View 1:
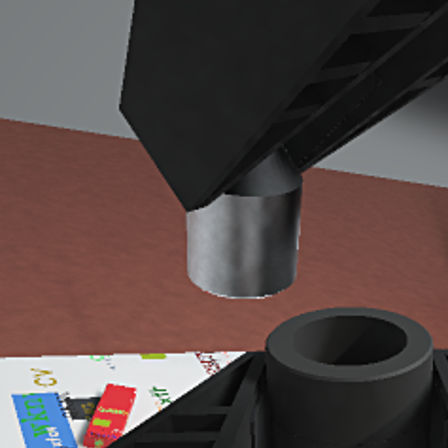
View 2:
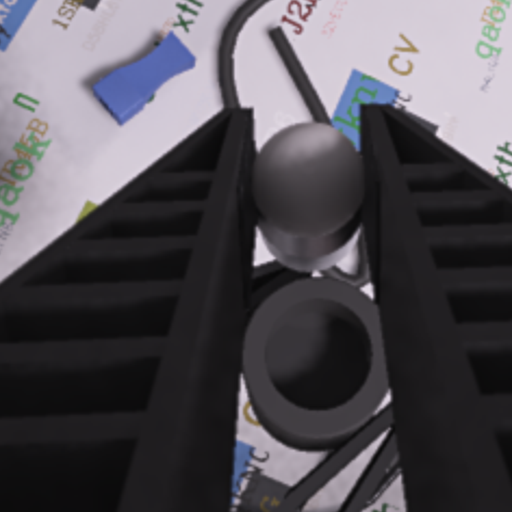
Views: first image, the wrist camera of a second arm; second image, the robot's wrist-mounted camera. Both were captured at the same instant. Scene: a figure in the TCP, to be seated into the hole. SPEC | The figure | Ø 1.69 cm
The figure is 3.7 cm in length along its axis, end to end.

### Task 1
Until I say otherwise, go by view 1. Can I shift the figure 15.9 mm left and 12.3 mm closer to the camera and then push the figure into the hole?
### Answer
Not yet. That move goes the wrong way. Swing the figure's back end 6° left and 8° farther from the camera, pivoting on its leading end. Move the figure 15.9 mm right and 12.3 mm closer to the camera. Then slide it straight in.
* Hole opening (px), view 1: [349, 338]
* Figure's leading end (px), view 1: [242, 273]
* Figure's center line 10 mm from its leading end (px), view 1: [244, 215]
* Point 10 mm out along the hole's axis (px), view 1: [349, 275]
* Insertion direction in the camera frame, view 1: [-0.01, 0.91, 0.41]
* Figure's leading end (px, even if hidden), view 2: [309, 220]
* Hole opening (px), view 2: [318, 352]
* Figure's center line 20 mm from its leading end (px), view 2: [309, 195]
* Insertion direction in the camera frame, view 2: [-0.06, 0.51, 0.86]
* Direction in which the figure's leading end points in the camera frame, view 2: [-0.03, 0.37, 0.93]
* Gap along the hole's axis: 6.4 mm
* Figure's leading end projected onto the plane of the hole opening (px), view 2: [308, 232]
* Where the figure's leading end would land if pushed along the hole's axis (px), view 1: [245, 310]

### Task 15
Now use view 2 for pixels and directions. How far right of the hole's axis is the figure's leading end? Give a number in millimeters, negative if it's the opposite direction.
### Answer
-4.0
